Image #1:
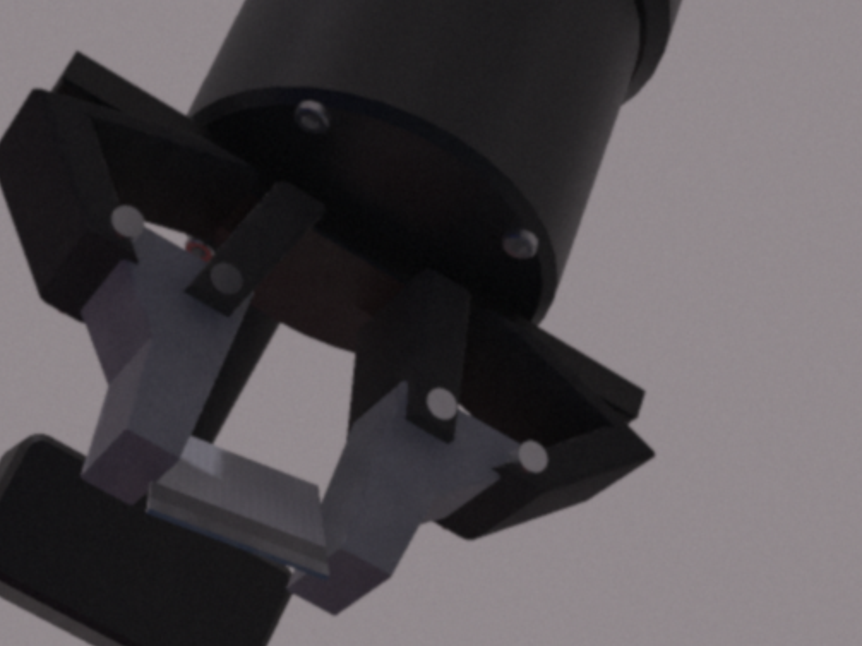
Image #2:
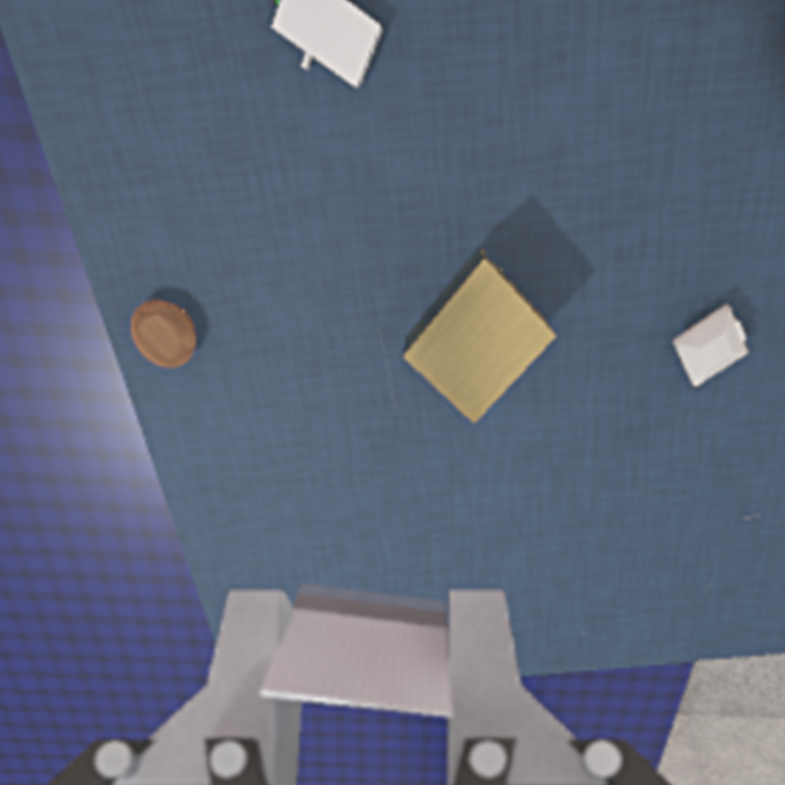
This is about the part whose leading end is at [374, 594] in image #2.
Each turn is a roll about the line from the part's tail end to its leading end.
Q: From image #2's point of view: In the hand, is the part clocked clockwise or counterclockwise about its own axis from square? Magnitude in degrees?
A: clockwise, 9°

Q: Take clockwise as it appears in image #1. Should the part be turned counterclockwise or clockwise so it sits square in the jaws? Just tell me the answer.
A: clockwise

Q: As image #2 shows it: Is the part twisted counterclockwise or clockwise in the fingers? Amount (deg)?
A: clockwise, 9°

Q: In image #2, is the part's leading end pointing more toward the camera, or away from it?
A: away
